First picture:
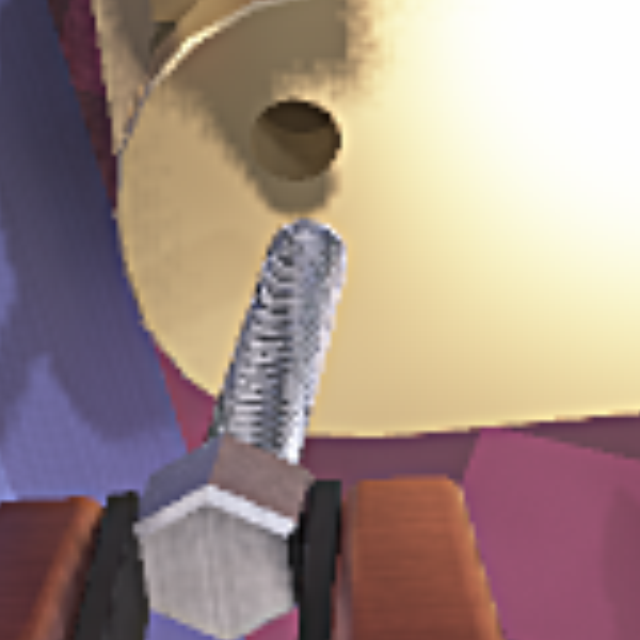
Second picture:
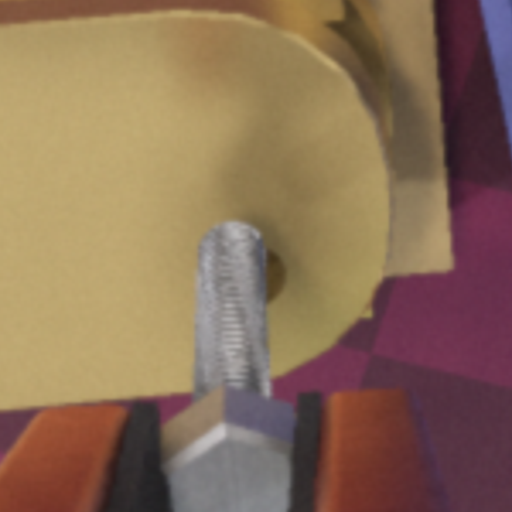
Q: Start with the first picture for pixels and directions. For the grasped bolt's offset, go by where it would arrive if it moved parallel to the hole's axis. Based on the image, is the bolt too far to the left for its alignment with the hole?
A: No
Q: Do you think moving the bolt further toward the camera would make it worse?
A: No
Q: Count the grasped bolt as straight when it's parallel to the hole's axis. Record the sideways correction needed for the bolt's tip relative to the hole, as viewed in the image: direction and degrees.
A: Left, 6°
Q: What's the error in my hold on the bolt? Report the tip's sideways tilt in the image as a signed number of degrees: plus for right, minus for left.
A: 6°
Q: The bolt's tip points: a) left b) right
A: b
